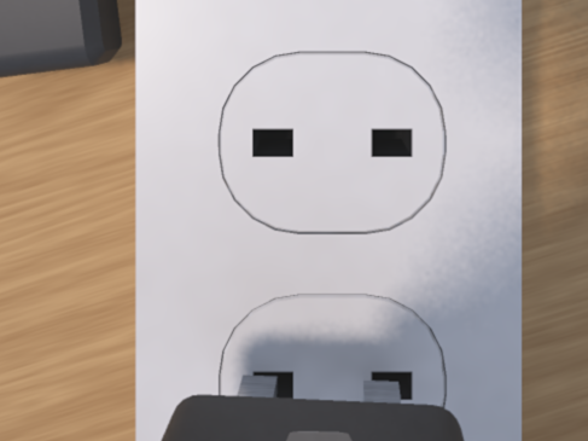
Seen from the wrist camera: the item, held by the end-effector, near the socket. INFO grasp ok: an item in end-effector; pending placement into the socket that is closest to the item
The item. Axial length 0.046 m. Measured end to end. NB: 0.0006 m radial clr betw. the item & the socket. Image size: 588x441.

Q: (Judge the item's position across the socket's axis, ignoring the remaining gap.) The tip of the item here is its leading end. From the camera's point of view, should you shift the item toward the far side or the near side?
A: The far side
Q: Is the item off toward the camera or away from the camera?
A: toward the camera
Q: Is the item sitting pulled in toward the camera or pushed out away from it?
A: Pulled in toward the camera, 0.6 mm.
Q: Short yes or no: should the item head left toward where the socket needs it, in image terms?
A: No
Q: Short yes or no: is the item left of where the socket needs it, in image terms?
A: Yes
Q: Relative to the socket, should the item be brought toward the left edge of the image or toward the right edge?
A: It should be brought toward the right edge.
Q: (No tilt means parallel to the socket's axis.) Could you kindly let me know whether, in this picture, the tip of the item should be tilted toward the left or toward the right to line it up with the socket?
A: The tip should be tilted toward the left.
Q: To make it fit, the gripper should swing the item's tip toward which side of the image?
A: Left
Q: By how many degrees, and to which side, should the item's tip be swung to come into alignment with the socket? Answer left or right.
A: 2 degrees, left
